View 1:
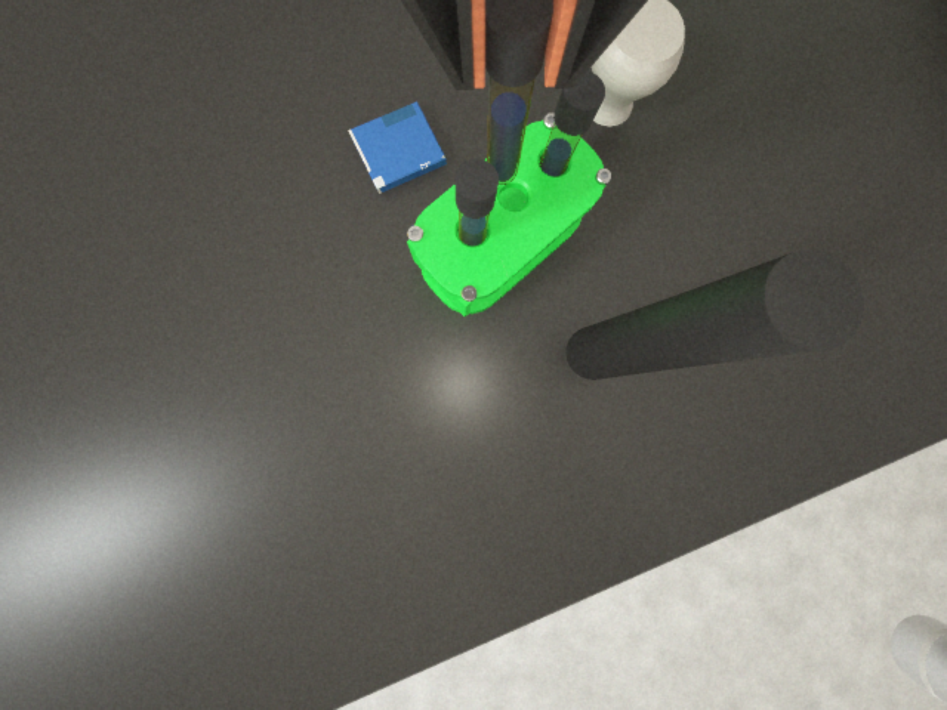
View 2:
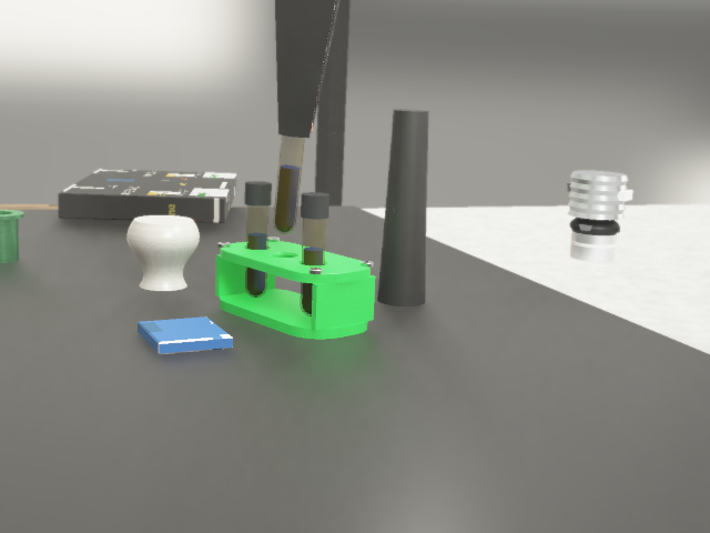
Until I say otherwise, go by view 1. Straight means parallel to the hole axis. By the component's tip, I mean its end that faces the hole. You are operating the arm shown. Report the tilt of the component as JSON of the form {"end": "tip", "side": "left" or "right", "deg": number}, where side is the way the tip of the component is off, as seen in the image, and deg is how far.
{"end": "tip", "side": "right", "deg": 3}

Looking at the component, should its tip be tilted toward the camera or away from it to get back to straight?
toward

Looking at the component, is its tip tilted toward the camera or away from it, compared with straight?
away

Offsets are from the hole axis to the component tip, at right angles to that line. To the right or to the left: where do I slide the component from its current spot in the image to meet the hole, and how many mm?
To the right, 6.0 mm

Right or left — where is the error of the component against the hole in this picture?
Left
